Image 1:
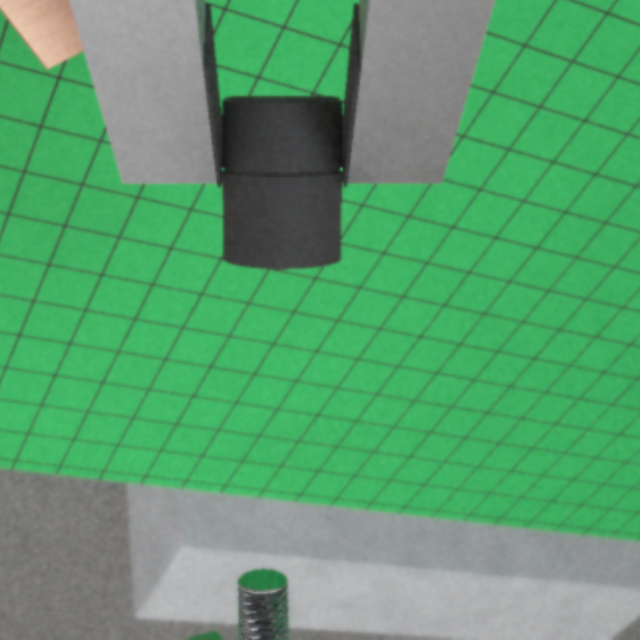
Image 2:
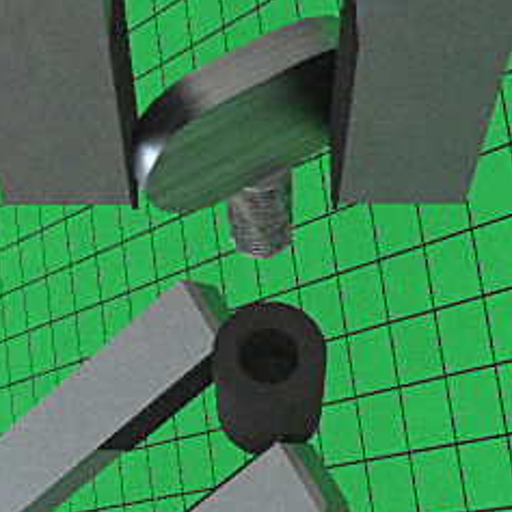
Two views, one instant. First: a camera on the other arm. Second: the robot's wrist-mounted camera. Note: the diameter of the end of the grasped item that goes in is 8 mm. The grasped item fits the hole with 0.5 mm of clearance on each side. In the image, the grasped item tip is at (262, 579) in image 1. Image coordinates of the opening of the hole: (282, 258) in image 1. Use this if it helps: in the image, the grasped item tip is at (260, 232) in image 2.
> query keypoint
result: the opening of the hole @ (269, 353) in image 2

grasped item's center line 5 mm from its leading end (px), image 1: (263, 610)
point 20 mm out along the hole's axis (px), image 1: (282, 388)
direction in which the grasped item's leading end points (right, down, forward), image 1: [-0.02, -0.99, -0.13]
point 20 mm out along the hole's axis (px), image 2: (270, 300)
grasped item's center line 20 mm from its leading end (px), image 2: (256, 147)
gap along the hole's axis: 49.3 mm
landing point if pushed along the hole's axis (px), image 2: (261, 379)
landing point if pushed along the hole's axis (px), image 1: (261, 262)
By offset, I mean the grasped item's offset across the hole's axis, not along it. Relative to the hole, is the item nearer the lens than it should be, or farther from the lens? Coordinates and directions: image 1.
Nearer
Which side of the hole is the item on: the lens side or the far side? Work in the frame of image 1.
the lens side
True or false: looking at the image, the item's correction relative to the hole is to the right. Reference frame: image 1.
True
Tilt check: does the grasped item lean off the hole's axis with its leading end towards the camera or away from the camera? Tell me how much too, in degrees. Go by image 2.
0°
